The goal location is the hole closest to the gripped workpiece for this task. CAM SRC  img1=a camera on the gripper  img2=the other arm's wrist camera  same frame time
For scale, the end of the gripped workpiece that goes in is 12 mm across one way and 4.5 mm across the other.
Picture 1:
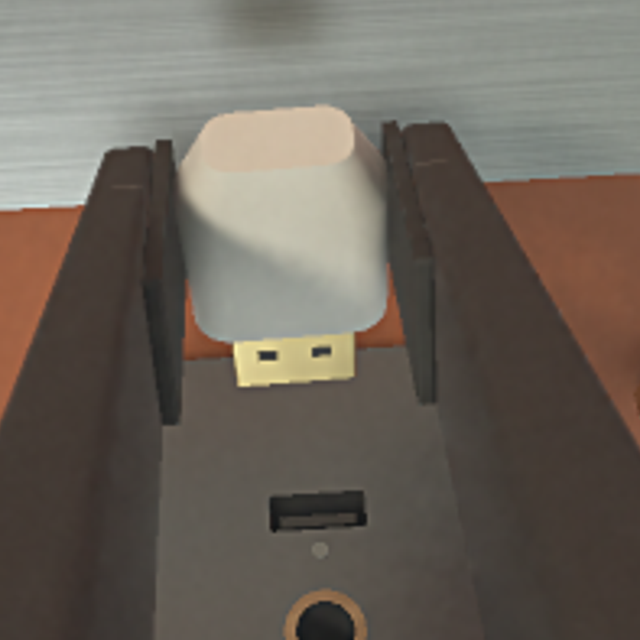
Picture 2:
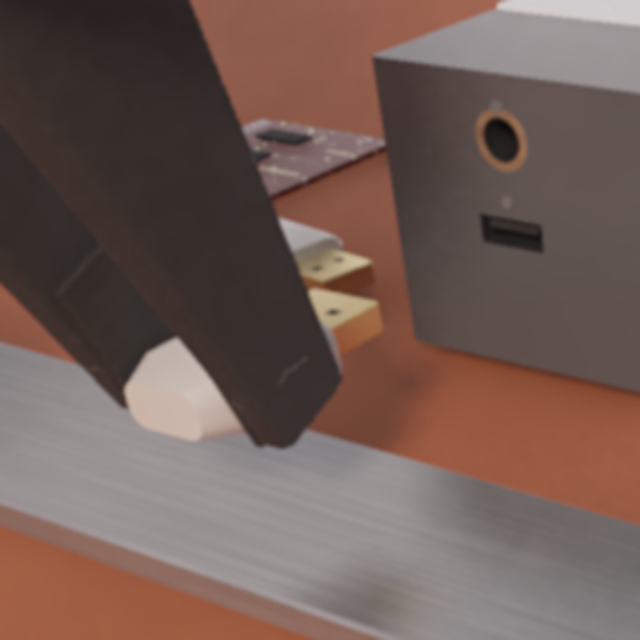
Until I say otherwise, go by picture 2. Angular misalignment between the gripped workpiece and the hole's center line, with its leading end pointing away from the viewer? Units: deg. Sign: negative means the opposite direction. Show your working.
Leading end at x=349, y=309
30 mm back along its center line: x=194, y=394
If it were straight, that would be at x=194, y=394
The difference has a component of 0.0 px toward the viewer
At about 4.6 px/mm, that's 0.0 / 4.6 = 0.0 mm
Its back end leans asin(0.0 / 30) = 0° that way
Answer: 0
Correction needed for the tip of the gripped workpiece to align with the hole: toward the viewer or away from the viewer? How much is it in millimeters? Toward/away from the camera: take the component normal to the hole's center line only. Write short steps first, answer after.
Picture 2: leading end at x=349, y=309, hole at x=511, y=233
Picture 1: leading end at x=295, y=363, hole at x=317, y=510
Let g be the gap along the axis, d the offset away from picture 2's camera, and s the offset downward in picture 2
s ≈ -1.8 mm
In picture 2 it looks 25.5 mm out along the axis: 0.67 g + 0.74 d = 25.5
In picture 1 it looks -1.2 mm across the axis (right is positive): 0.86 d - 0.5 s = -1.2
Solving: g = 40.8 mm, d = -2.4 mm
Answer: 2.4 mm away
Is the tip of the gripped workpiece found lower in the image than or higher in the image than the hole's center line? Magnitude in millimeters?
1.8 mm higher
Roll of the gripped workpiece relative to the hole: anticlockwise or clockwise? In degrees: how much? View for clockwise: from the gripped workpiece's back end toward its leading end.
1 degree anticlockwise
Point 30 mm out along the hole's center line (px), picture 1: x=309, y=391
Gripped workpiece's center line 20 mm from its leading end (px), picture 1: x=286, y=249
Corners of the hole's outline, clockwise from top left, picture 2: x=479, y=213, x=541, y=224, x=544, y=254, x=482, y=242
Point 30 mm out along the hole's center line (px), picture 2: x=393, y=299
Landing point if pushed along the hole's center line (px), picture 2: x=516, y=218
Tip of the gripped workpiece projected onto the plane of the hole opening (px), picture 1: x=309, y=532
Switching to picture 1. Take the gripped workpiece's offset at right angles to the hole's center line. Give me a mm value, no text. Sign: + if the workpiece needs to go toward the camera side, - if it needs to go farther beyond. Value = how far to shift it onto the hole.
-2.7
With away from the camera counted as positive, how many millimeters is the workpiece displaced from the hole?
-2.7 mm
